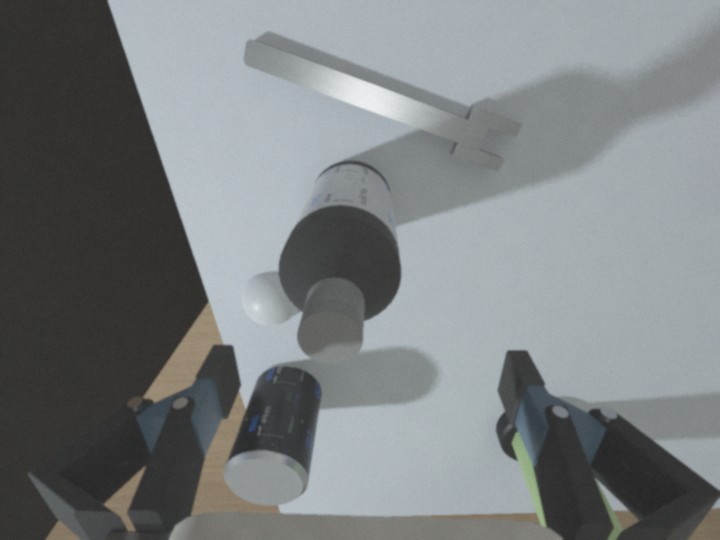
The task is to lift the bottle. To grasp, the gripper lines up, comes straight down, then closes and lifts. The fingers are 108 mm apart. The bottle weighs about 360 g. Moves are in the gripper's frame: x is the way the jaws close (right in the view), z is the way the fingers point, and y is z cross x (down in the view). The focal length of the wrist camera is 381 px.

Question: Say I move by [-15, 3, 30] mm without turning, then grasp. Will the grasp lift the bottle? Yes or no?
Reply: Yes

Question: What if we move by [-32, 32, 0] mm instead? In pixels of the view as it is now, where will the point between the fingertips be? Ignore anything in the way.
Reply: [296, 420]

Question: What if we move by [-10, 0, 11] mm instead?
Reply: [346, 349]

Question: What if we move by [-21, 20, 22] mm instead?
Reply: [325, 366]

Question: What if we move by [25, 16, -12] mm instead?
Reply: [431, 422]
